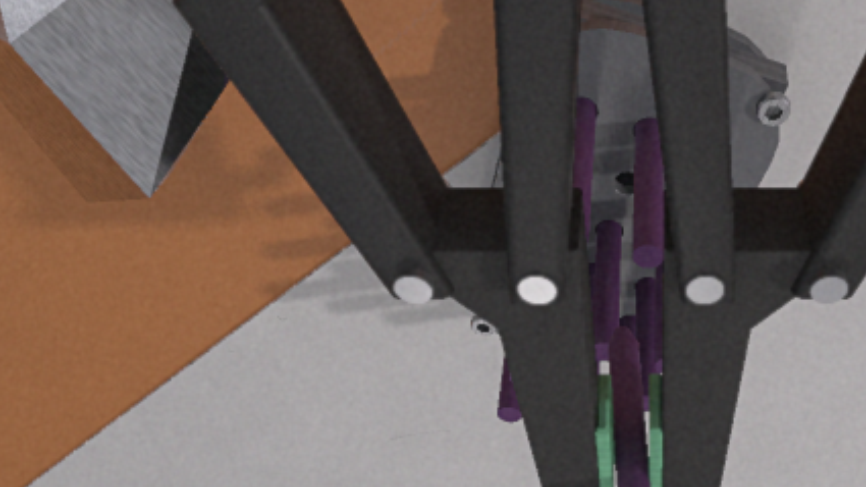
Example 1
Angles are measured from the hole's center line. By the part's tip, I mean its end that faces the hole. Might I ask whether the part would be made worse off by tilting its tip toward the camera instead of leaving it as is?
Yes
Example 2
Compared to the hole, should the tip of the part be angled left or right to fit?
Right.
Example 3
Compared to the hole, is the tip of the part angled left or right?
Left.
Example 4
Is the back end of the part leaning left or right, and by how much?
Right, 5°
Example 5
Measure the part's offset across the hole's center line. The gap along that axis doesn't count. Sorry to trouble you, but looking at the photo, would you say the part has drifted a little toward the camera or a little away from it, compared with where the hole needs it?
toward
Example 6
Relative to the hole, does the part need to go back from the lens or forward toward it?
Back from the lens, 2.4 mm.
